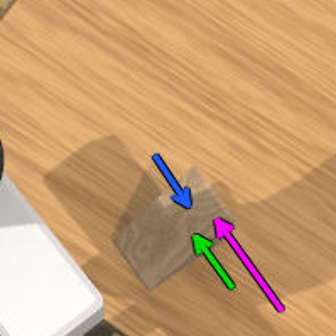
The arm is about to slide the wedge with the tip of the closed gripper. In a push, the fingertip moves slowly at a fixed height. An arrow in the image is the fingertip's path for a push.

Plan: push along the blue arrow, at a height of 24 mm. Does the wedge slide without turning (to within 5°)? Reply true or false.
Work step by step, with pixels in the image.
The push goes from (155, 156) to (187, 204).
In the image, it goes mostly down.
The center of mass is at (182, 225). Projected to the push's height, it's at (183, 220).
The push's line passes right of the center of mass.
Pushing down, right of the center of mass, turns it clockwise.
Answer: false
